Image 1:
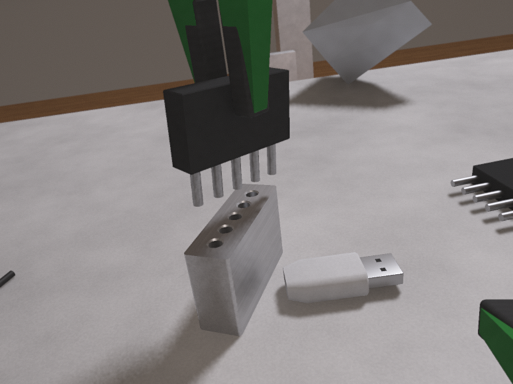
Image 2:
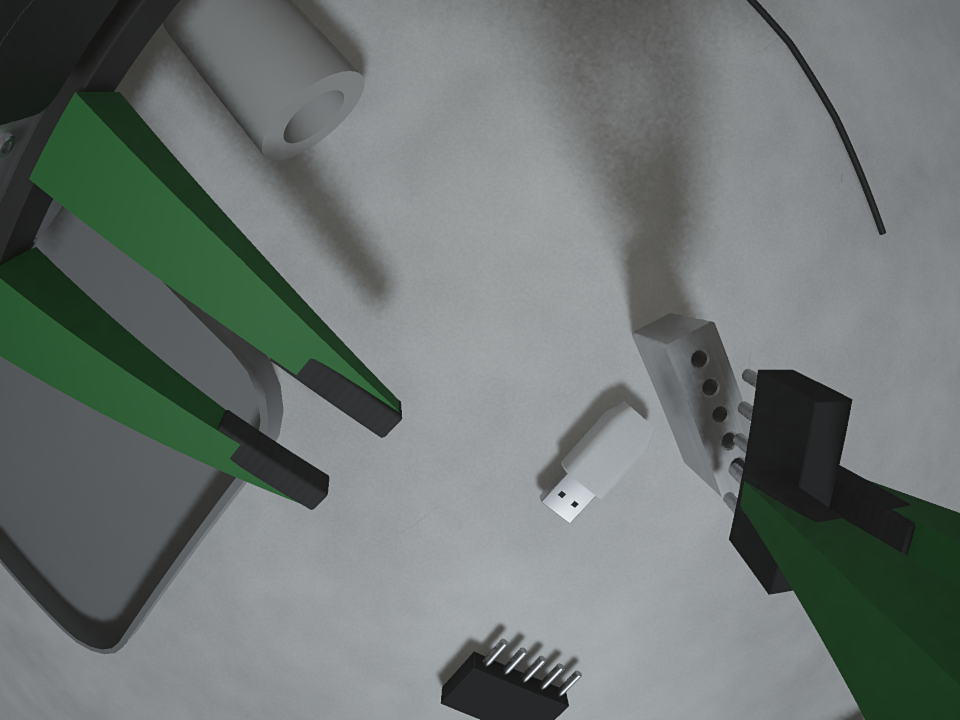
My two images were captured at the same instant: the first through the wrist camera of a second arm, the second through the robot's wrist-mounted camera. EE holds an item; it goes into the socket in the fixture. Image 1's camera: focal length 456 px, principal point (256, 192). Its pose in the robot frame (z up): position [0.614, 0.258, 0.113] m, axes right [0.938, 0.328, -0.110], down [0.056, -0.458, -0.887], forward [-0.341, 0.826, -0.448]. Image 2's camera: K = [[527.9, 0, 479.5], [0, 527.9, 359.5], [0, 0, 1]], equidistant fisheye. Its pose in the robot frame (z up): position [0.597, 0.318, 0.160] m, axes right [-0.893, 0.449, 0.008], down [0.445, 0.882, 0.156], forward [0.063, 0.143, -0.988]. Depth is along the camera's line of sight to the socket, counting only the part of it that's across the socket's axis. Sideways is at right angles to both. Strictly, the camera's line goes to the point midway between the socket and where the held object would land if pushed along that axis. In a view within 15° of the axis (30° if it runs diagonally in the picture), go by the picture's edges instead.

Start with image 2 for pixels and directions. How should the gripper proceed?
Swing the item's rear end 4° toward the top of the picture, pivoting on its leading end. Twist it 27° anticlockwise, as seen from its rear end. Shift the item 3 mm toward the top of the picture and 3 mm nearer to the camera. Then push it straight in.
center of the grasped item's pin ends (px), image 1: (237, 187)
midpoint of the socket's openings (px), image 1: (235, 216)
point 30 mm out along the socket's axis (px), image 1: (221, 128)
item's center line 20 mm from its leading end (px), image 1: (233, 128)
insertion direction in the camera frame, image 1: [0.11, 0.89, 0.45]
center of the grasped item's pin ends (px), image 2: (738, 438)
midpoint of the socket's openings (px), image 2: (720, 414)
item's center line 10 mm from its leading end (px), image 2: (756, 454)
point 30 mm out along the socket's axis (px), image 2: (781, 451)
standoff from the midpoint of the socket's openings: 8 mm
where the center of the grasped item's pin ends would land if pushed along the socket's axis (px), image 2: (724, 429)
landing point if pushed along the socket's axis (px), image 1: (240, 209)
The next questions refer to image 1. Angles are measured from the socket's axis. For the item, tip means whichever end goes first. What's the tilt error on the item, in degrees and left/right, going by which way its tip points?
4° left
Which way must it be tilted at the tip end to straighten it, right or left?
right
